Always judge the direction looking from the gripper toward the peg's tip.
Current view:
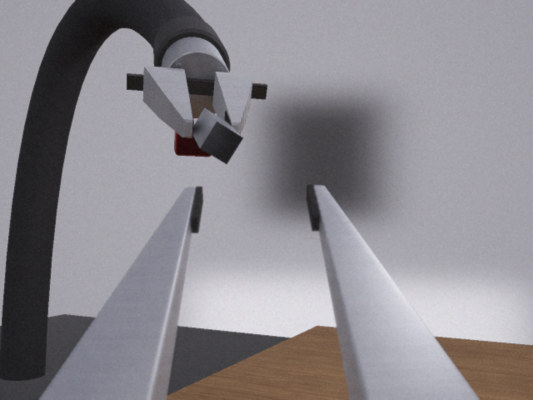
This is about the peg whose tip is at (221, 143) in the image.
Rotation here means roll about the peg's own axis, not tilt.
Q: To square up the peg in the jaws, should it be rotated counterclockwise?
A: No
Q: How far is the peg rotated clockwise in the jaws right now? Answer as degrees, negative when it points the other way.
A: -28
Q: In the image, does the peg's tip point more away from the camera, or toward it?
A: Toward
